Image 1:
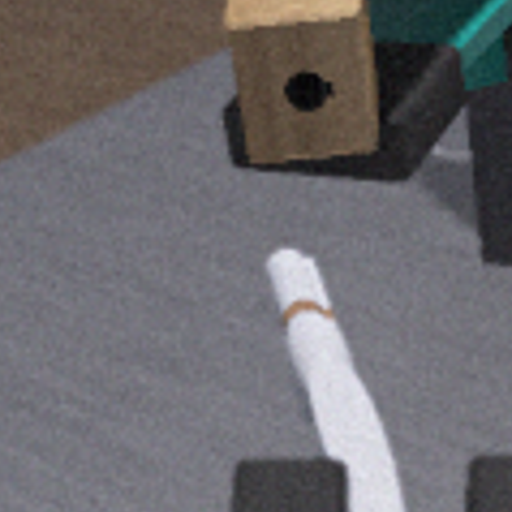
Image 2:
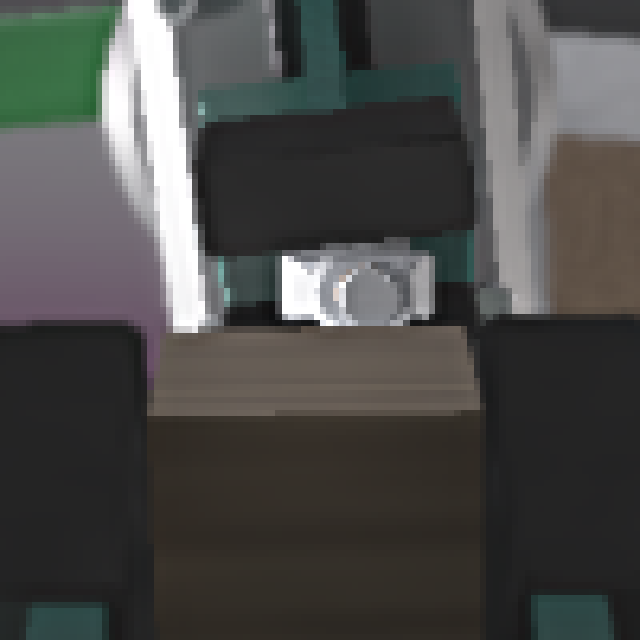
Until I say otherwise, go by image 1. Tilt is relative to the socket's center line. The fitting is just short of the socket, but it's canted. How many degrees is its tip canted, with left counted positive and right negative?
+10.9°
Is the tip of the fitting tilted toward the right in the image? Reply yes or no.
no
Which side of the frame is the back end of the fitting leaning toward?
Right
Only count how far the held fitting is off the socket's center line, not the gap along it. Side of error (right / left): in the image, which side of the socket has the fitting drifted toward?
Left
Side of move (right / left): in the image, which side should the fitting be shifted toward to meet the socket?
Right
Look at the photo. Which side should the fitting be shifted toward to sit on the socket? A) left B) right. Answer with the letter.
B
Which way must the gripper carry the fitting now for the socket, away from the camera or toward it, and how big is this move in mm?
Toward the camera, 4 mm.
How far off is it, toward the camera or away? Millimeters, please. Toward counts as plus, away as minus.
-4 mm
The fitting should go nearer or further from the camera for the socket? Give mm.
Nearer, 4 mm.
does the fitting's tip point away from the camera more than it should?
yes
